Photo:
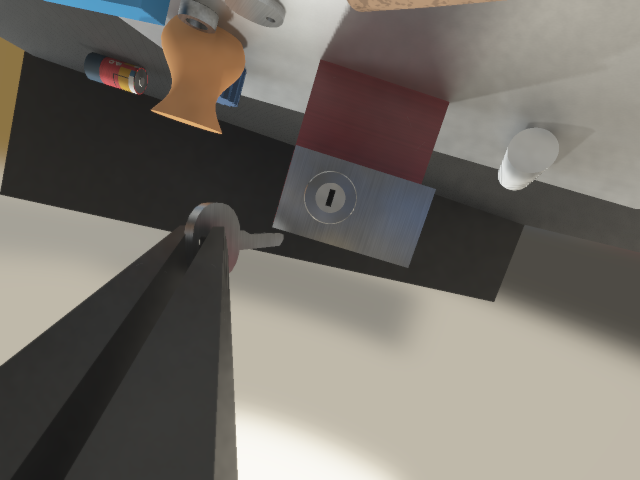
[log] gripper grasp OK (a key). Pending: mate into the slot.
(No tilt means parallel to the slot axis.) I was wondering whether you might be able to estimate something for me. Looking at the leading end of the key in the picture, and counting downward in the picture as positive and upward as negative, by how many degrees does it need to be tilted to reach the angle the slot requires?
-6°
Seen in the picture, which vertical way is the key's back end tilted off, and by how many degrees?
Up, 6°
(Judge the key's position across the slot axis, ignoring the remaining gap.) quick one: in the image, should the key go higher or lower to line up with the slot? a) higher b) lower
a
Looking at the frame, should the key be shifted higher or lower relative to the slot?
Higher
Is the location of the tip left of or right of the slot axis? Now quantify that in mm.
20.1 mm left
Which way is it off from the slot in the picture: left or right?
Left
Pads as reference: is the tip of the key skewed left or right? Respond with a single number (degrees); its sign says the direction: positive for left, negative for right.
-22
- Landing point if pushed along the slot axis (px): (283, 234)
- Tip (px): (281, 237)
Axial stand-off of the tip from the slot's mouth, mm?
Can't tell exactly when looking along the axis: probably 0 to 12 mm. A look from the side would settle it.
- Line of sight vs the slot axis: 3°
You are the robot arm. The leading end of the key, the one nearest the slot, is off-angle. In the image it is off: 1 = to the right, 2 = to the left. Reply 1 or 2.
1
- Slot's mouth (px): (330, 197)
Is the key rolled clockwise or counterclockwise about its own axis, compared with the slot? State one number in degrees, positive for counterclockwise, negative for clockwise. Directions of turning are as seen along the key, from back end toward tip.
+16
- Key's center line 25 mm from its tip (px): (247, 239)
